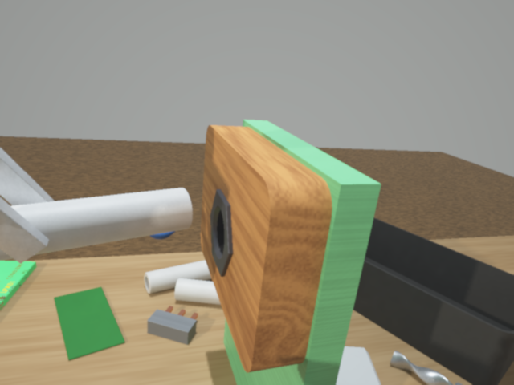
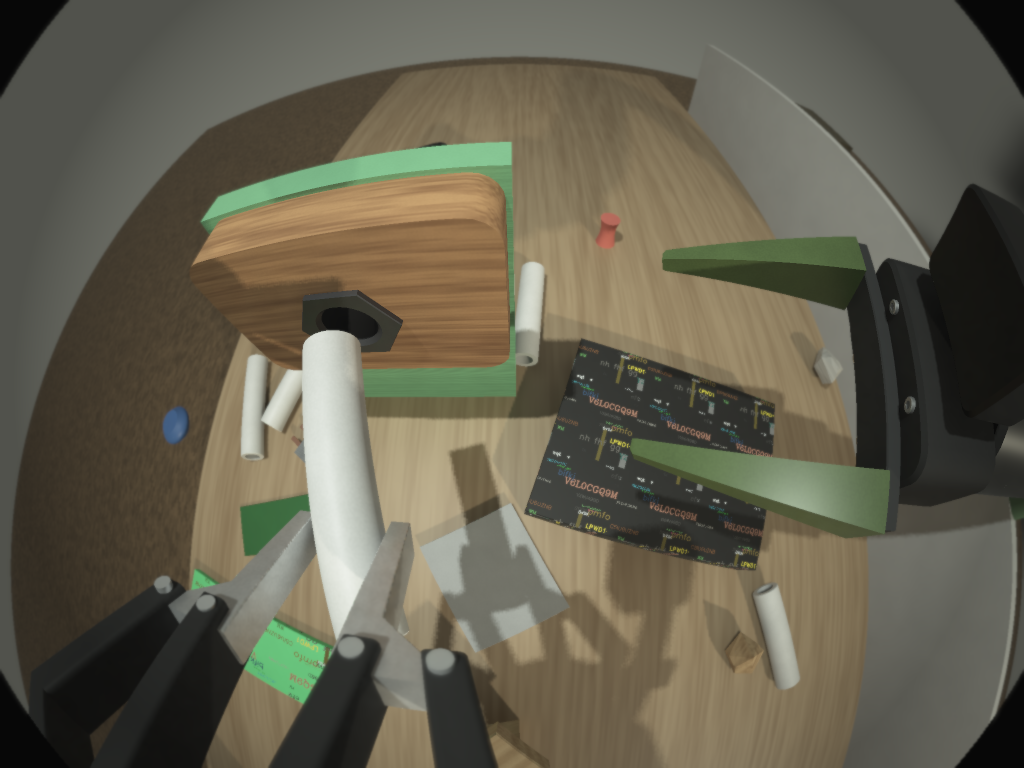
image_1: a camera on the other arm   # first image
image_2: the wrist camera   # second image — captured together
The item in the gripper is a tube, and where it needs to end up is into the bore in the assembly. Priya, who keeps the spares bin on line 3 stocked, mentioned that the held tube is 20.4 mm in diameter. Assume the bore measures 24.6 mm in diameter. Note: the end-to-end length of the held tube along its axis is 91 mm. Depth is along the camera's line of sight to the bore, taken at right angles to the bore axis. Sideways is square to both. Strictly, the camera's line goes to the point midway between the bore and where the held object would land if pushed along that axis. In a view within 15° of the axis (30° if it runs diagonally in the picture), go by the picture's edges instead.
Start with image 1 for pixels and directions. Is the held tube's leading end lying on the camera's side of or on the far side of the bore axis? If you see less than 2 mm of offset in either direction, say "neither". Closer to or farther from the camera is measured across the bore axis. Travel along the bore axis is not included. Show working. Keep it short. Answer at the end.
Image 1: tip at [183, 208], bore at [218, 232]
Image 2: tip at [331, 348], bore at [348, 328]
Let g be the gap along the axis, d the offset away from image 1's camera, and s the offset downward in image 1
s ≈ -12.9 mm
In image 1 it looks 16.4 mm out along the axis: 0.98 g + 0.22 d + 0.01 s = 16.4
In image 2 it looks -4.0 mm across the axis (right is positive): -0.56 d + 0.83 s = -4.0
Solving: g = 19.6 mm, d = -12.0 mm
Answer: Camera's side

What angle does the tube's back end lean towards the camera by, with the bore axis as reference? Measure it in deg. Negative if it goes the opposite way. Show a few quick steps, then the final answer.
If it were straight, the tube would be seen about 83° from end-on
It's seen about 68° from end-on
Its back end leans 83 - 68 = 15° towards the camera, so its tip points away from the camera
Answer: 15

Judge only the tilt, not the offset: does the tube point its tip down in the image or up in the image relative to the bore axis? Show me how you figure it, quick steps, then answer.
Tip at [183, 208]
50 mm back along its center line: [72, 223]
If it were straight, that would be at [71, 211]
The difference has a component of 13.2 px down in the image
At about 2.29 px/mm, that's 13.2 / 2.29 = 5.8 mm
Its back end leans asin(5.8 / 50) = 7° that way, so its tip points up in the image
Answer: Up

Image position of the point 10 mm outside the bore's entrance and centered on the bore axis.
[199, 233]

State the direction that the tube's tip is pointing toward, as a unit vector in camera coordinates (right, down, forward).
[0.83, -0.11, 0.54]

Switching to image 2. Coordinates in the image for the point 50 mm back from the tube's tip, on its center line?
[343, 495]

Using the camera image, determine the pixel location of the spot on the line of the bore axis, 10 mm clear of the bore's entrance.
[343, 349]

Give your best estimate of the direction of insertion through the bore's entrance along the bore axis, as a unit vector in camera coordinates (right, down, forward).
[0.00, -0.91, 0.42]

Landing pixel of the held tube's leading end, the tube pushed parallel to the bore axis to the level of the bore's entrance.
[344, 302]

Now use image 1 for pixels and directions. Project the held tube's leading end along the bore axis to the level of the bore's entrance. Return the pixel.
[222, 207]
